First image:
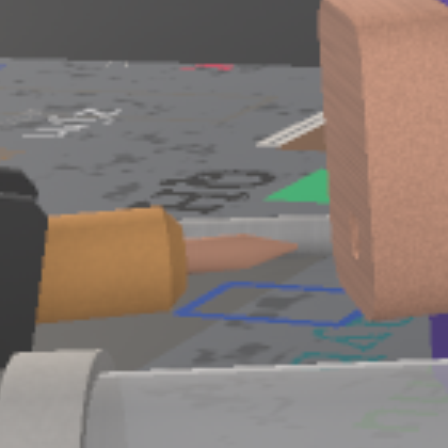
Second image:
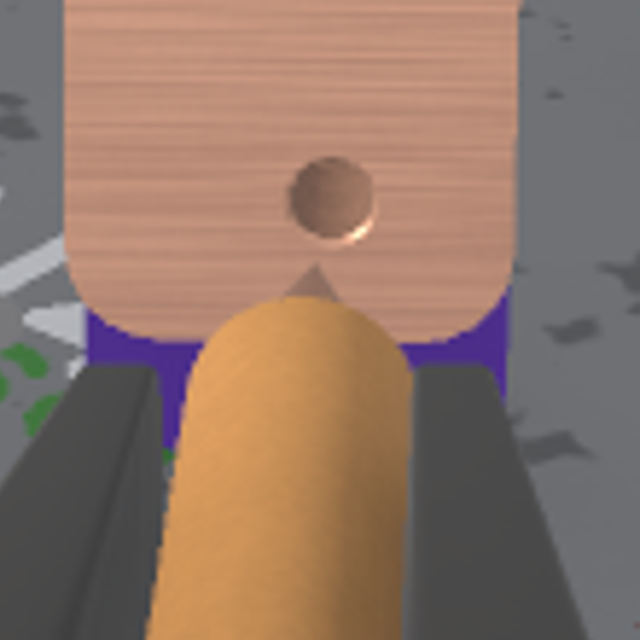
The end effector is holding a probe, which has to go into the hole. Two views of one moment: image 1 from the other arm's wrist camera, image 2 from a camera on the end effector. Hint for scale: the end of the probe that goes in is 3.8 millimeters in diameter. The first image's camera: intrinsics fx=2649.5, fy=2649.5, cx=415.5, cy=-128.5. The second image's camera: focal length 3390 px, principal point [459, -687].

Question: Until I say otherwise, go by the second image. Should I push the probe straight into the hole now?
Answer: No. Move the probe 1 mm to the right and 1 mm nearer to the camera. Then slide it straight in.
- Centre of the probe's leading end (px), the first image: [297, 246]
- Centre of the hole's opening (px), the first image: [354, 234]
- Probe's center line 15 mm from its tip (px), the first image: [159, 259]
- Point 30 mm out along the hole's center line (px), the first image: [78, 265]
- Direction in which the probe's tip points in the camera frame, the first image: [0.98, -0.06, 0.21]
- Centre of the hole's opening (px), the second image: [331, 202]
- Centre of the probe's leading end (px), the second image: [314, 269]
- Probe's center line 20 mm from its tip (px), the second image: [296, 462]
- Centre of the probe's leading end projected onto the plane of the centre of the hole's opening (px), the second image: [318, 215]
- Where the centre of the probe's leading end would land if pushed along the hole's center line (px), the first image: [353, 240]
